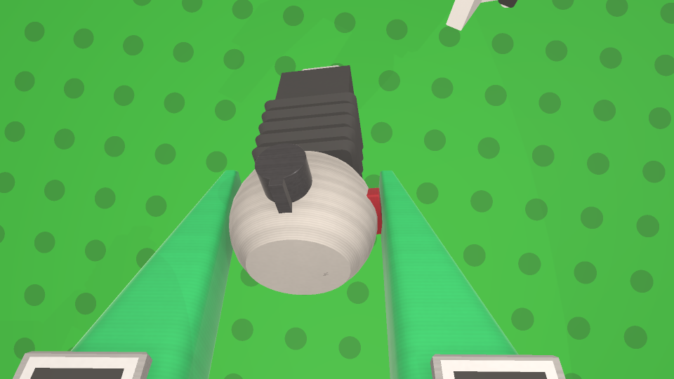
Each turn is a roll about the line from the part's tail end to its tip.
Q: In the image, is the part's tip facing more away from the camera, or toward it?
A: Away
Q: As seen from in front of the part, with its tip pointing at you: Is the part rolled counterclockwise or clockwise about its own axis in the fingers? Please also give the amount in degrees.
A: 8° clockwise
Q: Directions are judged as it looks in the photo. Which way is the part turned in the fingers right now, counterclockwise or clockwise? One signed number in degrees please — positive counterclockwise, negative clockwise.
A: +8
